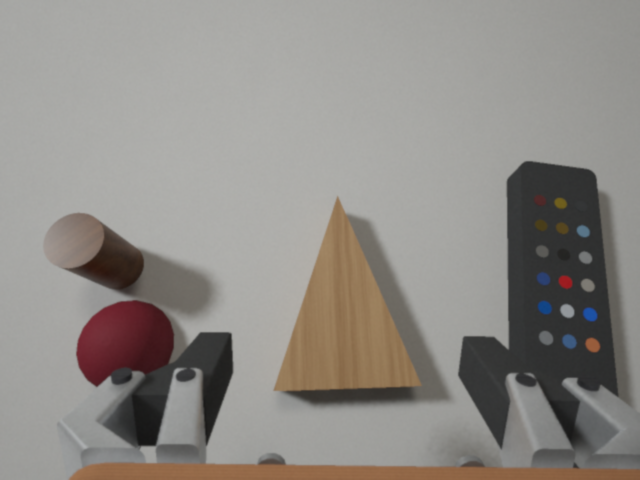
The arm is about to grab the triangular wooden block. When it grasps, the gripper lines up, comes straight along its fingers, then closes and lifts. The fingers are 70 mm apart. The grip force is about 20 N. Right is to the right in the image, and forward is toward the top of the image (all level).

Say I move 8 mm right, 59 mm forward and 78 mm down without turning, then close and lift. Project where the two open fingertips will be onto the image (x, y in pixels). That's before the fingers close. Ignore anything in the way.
[283, 249] and [410, 252]

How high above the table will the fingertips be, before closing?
22 mm

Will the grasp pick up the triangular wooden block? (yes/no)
yes

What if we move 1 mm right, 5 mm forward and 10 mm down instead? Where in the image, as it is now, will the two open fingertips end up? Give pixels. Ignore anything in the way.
[241, 341] and [449, 344]

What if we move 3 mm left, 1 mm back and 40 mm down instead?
[246, 362] and [419, 365]

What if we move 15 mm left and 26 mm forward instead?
[193, 271] and [406, 275]

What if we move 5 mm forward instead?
[234, 335] and [458, 339]
